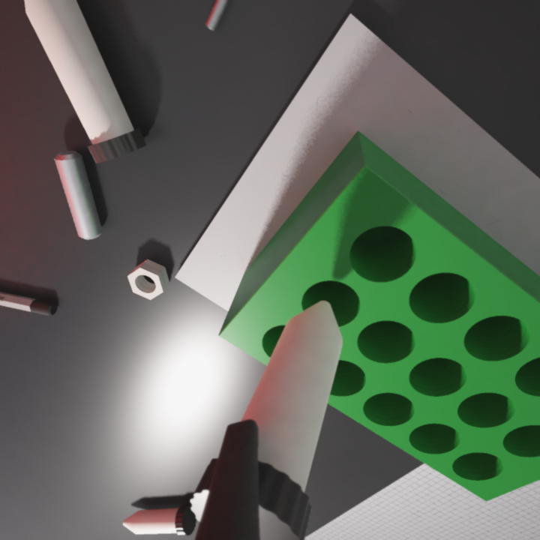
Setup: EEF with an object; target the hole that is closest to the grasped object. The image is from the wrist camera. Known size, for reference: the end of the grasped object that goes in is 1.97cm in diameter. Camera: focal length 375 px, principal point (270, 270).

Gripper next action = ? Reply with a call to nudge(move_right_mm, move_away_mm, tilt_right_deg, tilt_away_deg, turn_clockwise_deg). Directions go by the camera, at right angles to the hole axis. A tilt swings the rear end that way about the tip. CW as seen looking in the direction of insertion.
nudge(2.3, 4.1, 10, -1, 0)
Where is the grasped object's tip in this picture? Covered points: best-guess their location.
(324, 306)
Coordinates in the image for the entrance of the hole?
(330, 304)
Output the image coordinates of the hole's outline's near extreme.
(331, 280)
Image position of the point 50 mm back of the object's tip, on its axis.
(283, 417)
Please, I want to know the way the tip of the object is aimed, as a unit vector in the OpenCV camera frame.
[0.33, -0.51, 0.80]
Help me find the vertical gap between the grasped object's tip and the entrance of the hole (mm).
6.6 mm
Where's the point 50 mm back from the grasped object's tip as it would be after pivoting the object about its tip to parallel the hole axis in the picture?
(317, 421)
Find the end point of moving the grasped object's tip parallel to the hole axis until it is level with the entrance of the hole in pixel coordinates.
(324, 296)
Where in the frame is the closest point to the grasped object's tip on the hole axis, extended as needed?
(330, 315)
